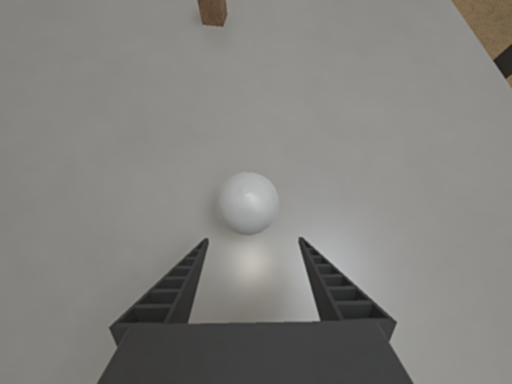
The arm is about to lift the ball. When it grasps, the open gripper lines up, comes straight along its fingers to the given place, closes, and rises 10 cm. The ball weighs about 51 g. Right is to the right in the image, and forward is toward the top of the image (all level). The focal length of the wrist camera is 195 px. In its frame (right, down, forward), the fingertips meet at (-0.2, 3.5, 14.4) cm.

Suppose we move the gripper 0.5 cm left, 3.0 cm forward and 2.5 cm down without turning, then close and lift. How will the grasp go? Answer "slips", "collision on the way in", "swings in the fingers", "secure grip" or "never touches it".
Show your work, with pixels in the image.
Open fingertips: (212, 211) and (284, 211)
Their height above the table: 1.8 cm
Way in: clear.
The fingers overlap it by 2.9 cm from their tips.
Width at the pads: 5.2 cm
Once gripped, the pads press on it about 15° from head-on.
Weight: about 51 g
Center of mass: (247, 203)
The pads can hold that.
Answer: secure grip
